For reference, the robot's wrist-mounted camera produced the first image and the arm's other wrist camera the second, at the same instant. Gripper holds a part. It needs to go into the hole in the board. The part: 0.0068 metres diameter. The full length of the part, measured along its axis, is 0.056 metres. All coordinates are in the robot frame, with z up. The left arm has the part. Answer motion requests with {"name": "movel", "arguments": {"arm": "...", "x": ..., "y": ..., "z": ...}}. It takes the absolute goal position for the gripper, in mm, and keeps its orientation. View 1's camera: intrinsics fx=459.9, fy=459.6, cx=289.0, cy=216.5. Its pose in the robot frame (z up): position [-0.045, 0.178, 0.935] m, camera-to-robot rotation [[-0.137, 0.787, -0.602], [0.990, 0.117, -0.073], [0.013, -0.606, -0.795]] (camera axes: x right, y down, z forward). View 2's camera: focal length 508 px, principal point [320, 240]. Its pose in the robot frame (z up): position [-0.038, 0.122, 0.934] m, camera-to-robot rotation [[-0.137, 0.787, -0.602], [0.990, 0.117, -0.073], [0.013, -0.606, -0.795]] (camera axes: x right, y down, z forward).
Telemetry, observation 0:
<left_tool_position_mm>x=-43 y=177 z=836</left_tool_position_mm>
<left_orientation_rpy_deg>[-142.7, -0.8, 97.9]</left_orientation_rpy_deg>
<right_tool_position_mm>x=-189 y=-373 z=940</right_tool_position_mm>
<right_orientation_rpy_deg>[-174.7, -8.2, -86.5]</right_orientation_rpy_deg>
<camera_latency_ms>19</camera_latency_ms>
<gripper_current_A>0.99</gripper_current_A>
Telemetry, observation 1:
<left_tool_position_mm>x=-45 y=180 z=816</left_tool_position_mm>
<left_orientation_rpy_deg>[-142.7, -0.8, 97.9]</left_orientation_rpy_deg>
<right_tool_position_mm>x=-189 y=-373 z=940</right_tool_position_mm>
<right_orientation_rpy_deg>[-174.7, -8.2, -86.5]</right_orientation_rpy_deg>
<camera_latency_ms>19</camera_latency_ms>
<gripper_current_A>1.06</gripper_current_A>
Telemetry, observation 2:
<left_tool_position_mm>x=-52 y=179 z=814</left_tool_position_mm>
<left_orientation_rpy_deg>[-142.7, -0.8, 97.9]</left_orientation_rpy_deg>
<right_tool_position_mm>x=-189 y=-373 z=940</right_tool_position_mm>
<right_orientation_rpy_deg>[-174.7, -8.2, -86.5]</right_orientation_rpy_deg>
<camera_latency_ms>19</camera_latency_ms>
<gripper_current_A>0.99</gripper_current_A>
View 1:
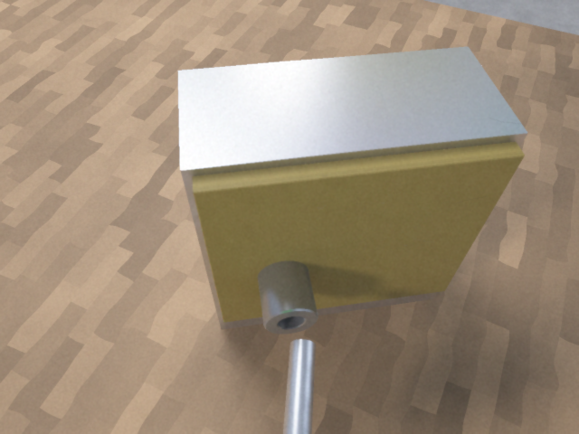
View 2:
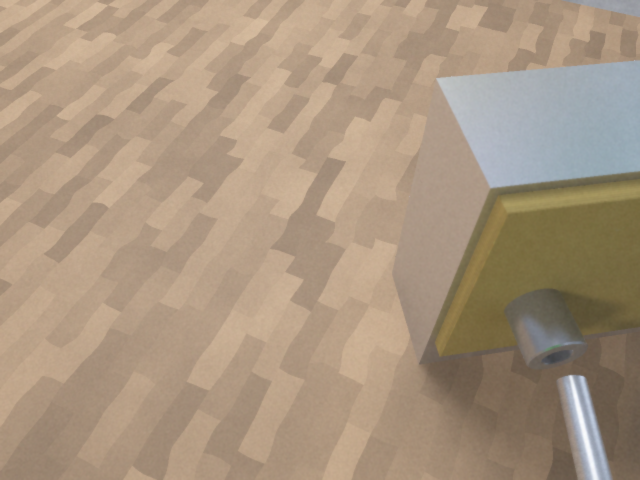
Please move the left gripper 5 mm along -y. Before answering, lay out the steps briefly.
Now at x=-52 y=179 z=814
Move by x=0 y=-5 z=0
x: -52 + 0 = -52
y: 179 - 5 = 174
z: 814 + 0 = 814
Answer: {"name": "movel", "arguments": {"arm": "left", "x": -52, "y": 174, "z": 814}}
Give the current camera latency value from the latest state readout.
19 ms
